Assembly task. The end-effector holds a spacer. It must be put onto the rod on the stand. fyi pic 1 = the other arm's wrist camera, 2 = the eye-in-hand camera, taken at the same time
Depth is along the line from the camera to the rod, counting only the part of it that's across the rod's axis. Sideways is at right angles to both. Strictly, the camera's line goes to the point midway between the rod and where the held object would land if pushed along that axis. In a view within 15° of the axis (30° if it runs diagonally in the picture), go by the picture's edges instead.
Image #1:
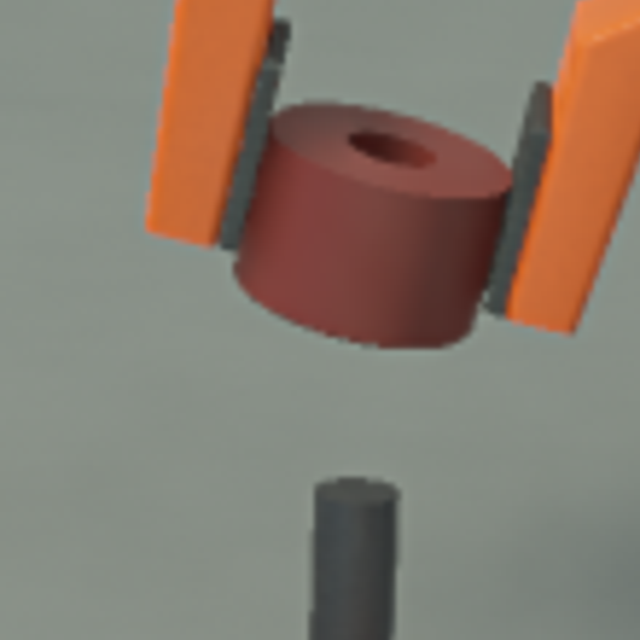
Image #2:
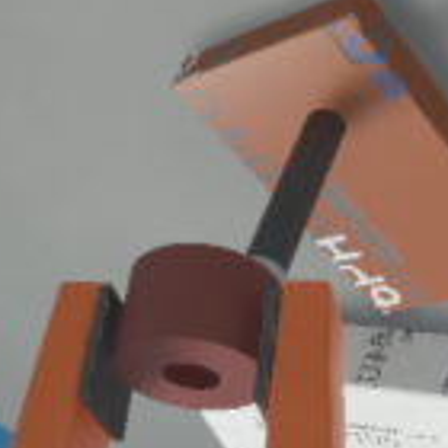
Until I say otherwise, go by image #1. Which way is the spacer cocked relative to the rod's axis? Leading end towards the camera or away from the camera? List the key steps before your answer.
If it were straight, the spacer would be seen about 75° from end-on
It's seen about 70° from end-on
Its rear end leans 75 - 70 = 5° towards the camera, so its leading end points away from the camera
=> Away
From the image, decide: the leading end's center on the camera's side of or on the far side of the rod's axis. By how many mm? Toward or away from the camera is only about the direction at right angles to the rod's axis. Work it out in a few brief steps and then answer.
Image #1: leading end at [353, 300], rod at [357, 490]
Image #2: leading end at [206, 284], rod at [263, 270]
Let g be the gap along the axis, d the offset away from image #1's camera, and s the offset to the right in image #1
s ≈ -0.9 mm
In image #1 it looks 14.3 mm out along the axis: 0.95 g + 0.3 d = 14.3
In image #2 it looks 4.2 mm out along the axis: 0.85 g - 0.48 d - 0.22 s = 4.2
Solving: g = 11.3 mm, d = 11.7 mm
=> Far side, 11.7 mm
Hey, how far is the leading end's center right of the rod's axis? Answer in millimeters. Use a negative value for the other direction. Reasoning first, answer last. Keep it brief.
Leading end at [353, 300], rod at [357, 490]
Gap along the axis ≈ 11.3 mm
Pushed straight on, it lands at [347, 443]
Its miss has a component of 11.3 px left
Scale that way ≈ 13.34 px/mm
Offset = 11.3 / 13.34 = 0.8 mm
=> -0.8
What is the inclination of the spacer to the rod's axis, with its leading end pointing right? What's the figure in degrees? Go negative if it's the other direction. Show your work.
Leading end at [353, 300]
10 mm back along its center line: [384, 178]
If it were straight, that would be at [358, 171]
The difference has a component of 26.3 px right
At about 13.33 px/mm, that's 26.3 / 13.33 = 2.0 mm
Its rear end leans asin(2.0 / 10) = 12° that way, so its leading end points left
=> -12
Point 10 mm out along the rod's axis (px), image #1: [362, 360]
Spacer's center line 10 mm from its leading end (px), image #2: [194, 358]
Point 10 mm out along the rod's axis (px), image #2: [238, 331]
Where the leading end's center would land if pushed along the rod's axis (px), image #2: [238, 213]
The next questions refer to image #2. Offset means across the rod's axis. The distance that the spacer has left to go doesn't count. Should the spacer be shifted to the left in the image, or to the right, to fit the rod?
It should be shifted to the right.
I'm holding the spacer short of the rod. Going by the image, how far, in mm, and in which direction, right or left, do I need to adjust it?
6.0 mm, right
